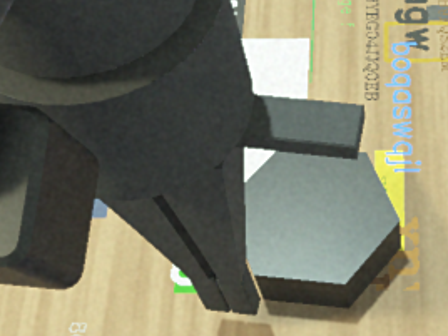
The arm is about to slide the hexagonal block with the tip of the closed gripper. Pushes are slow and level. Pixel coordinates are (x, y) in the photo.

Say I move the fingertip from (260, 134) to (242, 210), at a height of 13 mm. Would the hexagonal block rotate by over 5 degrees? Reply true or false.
true
